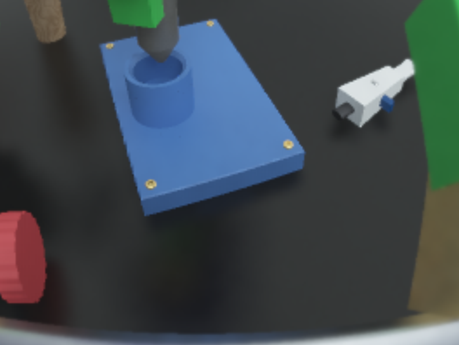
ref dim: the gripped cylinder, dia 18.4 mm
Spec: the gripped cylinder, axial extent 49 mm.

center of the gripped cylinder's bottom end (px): (161, 59)
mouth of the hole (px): (157, 65)
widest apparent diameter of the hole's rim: 50 px
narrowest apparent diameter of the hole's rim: 30 px
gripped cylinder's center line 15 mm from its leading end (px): (157, 31)
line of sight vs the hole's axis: 53°
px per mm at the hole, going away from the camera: 1.3
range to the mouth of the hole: 20.8 cm
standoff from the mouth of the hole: 2.5 mm
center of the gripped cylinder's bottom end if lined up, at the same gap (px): (156, 61)
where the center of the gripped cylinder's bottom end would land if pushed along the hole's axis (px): (161, 64)
